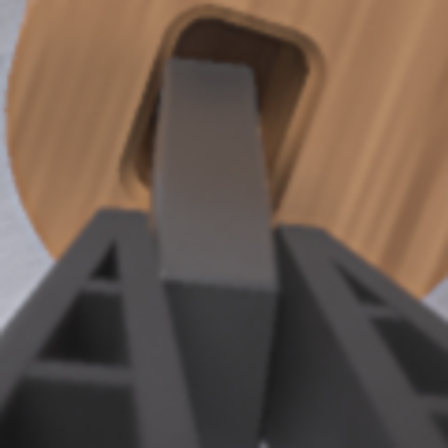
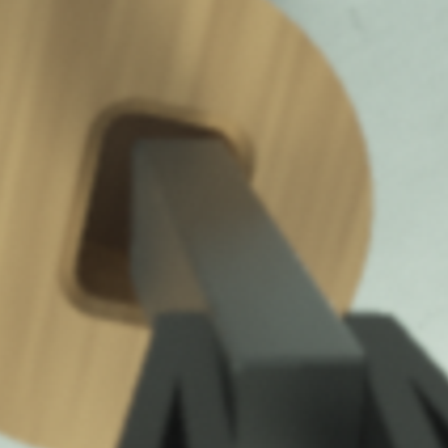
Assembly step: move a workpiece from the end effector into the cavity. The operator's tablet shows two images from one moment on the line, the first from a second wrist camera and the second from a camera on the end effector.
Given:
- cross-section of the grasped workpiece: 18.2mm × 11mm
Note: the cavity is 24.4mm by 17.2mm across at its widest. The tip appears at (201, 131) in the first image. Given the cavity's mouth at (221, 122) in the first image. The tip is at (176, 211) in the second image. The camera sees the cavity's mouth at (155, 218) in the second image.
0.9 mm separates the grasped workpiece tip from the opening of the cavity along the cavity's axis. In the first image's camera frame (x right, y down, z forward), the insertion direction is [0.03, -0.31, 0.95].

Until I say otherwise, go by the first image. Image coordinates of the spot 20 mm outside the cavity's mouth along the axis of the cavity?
(229, 173)
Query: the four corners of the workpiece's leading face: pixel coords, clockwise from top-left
(168, 61), (249, 69), (232, 201), (153, 192)
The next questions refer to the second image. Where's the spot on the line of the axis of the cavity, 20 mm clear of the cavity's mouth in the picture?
(169, 261)
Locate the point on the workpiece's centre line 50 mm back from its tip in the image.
(241, 349)
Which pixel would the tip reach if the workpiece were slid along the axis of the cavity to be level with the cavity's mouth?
(176, 209)
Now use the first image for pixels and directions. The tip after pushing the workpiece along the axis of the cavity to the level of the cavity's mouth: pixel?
(200, 129)
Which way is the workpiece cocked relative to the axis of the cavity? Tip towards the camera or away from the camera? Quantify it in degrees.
away, 2°
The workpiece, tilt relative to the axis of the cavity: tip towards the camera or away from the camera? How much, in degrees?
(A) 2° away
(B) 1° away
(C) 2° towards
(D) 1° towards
A
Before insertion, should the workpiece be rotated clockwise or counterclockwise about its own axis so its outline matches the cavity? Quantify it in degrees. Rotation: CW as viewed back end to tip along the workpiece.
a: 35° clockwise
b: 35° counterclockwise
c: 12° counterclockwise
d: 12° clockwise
d
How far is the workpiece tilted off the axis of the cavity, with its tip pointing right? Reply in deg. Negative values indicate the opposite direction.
1
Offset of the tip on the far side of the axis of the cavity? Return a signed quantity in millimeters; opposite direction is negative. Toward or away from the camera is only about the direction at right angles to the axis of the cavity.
0.5
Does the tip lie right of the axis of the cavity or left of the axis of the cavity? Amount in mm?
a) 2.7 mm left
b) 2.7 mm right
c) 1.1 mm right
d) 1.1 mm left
a
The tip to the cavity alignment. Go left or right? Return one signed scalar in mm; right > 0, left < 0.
2.7
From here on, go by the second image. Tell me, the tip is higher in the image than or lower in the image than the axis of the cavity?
higher
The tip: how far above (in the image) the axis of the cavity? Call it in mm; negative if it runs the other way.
1.2
